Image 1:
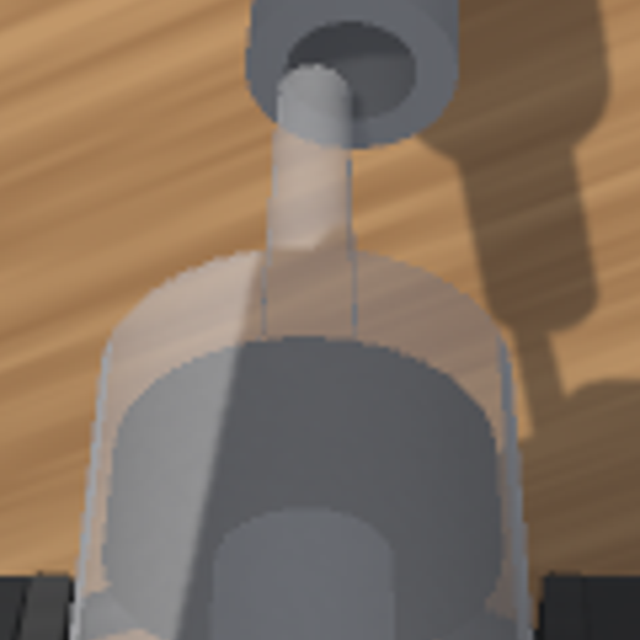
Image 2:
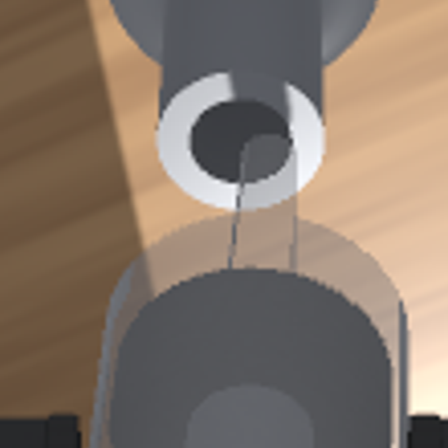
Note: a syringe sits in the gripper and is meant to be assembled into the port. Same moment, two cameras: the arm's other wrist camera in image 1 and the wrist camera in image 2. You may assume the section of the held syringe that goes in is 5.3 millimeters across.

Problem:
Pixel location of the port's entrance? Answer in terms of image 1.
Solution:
[351, 71]
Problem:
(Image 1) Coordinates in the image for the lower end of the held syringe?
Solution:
[313, 90]
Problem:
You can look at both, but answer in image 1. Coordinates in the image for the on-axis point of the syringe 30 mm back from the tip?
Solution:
[305, 497]
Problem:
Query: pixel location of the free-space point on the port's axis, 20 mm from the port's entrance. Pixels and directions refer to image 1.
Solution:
[337, 314]
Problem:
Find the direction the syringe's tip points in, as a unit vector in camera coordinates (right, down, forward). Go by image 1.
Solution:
[-0.05, -0.63, 0.77]
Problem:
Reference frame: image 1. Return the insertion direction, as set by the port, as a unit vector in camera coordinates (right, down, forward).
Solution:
[-0.01, -0.62, 0.79]
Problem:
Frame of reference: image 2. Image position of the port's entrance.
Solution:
[240, 142]
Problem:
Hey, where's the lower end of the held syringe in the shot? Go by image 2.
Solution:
[269, 156]
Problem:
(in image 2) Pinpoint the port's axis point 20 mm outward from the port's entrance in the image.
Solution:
[238, 300]
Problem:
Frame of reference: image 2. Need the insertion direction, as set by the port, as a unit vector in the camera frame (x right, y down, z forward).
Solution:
[0.01, -0.69, 0.72]
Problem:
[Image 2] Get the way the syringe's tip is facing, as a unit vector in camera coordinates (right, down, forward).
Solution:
[0.05, -0.67, 0.74]
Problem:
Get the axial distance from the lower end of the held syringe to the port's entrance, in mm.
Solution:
1.8 mm
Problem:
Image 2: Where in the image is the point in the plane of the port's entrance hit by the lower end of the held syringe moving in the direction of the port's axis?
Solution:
[269, 143]
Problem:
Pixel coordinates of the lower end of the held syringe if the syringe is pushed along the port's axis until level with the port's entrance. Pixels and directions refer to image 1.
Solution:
[315, 71]
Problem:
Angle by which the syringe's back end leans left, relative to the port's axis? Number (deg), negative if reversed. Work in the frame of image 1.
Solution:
-2
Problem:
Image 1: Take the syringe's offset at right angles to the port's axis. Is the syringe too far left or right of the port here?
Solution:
left
